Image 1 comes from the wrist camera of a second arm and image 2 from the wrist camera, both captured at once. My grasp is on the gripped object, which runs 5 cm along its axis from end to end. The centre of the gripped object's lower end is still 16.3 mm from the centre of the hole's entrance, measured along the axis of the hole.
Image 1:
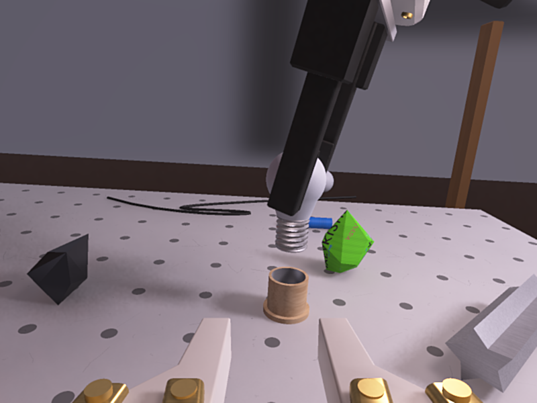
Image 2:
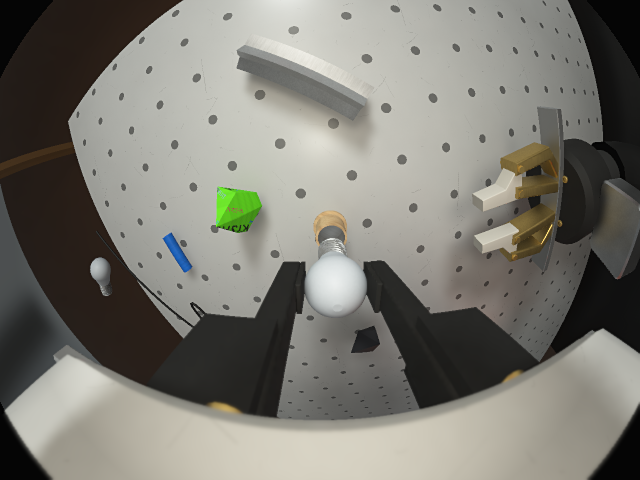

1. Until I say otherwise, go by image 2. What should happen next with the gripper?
It's lined up and straight, so guide it straight in.
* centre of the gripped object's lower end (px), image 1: (290,246)
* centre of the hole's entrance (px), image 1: (288,275)
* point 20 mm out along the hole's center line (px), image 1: (291,240)
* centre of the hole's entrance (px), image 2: (331,238)
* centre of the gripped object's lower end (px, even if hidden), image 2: (332,250)
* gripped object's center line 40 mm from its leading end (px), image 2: (336,292)
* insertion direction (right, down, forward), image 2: [0.00, -0.44, 0.90]
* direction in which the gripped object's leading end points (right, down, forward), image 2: [0.00, -0.44, 0.90]
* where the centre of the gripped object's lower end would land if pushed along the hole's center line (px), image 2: (330,238)
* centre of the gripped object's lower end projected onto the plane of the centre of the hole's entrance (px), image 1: (288,275)
